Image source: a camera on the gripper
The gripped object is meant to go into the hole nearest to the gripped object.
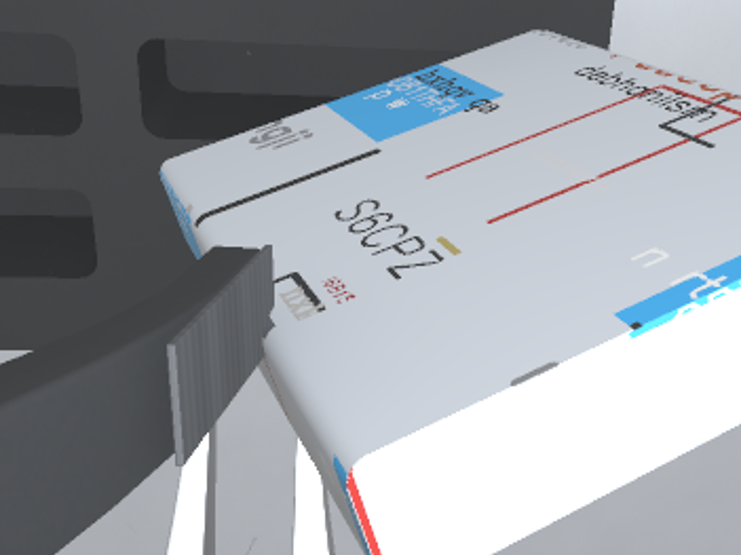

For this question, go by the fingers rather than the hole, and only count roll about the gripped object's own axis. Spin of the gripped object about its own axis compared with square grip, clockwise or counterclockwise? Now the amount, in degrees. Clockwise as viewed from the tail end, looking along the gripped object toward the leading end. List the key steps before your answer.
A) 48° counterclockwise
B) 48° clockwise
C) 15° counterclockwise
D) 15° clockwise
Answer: Across its leading end, its midline runs from [173, 209] to [553, 68]
Square in the fingers, that would run from [159, 153] to [557, 118]
So it's rolled about 15° counterclockwise
Answer: C

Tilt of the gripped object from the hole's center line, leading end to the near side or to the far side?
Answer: Far side

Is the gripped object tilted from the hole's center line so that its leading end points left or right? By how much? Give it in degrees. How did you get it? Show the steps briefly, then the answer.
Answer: Leading end at [375, 134]
50 mm back along its center line: [472, 204]
If it were straight, that would be at [383, 232]
The difference has a component of 91.0 px right
At about 5.89 px/mm, that's 91.0 / 5.89 = 15.4 mm
Its tail end leans asin(15.4 / 50) = 18° that way, so its leading end points left
Answer: 18° left

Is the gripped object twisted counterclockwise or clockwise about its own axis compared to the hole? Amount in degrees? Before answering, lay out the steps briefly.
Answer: Across its leading end, its midline runs from [173, 209] to [553, 68]
Matched to the hole, that would run from [159, 147] to [557, 123]
So it's rolled about 17° counterclockwise
Answer: 17° counterclockwise

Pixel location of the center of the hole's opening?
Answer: [344, 96]

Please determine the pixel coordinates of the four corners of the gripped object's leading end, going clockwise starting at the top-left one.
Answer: [155, 163], [545, 25], [561, 109], [190, 252]

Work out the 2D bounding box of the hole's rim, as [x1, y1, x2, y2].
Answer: [135, 37, 541, 149]

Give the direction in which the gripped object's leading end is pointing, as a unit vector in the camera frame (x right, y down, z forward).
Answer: [-0.44, -0.35, 0.83]

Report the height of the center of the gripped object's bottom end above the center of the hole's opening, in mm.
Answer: 26.2

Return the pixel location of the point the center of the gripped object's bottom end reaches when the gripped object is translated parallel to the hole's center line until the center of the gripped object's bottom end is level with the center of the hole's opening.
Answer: [372, 97]

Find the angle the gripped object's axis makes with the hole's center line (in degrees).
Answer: 18
